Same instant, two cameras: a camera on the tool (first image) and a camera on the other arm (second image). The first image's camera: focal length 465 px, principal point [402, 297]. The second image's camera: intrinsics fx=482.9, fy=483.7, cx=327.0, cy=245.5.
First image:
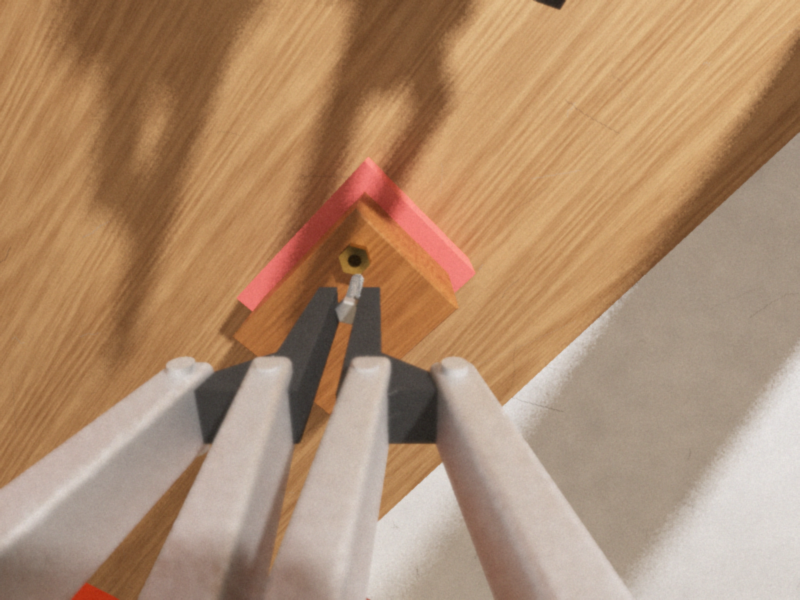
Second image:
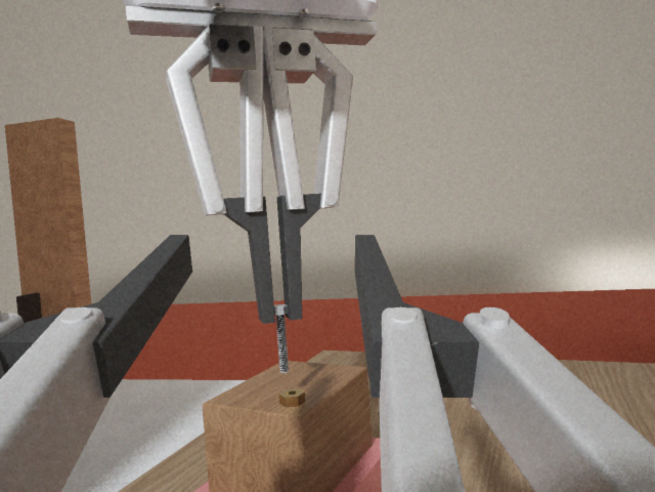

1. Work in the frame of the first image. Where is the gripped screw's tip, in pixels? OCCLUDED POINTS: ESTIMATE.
[357, 279]
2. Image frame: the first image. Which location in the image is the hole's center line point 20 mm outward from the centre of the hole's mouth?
[347, 280]
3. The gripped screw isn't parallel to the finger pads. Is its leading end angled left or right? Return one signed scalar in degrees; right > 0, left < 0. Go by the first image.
0
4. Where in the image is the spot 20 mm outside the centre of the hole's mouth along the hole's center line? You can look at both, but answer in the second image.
[288, 345]
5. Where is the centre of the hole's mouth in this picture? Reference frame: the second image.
[291, 392]
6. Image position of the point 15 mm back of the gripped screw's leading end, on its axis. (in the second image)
[281, 336]
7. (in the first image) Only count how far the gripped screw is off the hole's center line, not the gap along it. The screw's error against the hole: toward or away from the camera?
Away
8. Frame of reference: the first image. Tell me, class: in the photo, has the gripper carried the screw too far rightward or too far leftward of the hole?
It has carried it too far rightward.
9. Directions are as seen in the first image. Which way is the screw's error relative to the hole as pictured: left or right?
Right
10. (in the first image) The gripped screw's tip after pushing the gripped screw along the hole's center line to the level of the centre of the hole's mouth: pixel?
[359, 271]
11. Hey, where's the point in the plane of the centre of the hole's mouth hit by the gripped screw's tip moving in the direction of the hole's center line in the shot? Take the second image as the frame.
[285, 390]
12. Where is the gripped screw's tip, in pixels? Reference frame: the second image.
[284, 371]
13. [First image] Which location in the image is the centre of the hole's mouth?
[354, 261]
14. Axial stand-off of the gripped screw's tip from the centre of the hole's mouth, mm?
8.3 mm
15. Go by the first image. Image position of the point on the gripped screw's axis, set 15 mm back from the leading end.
[352, 295]
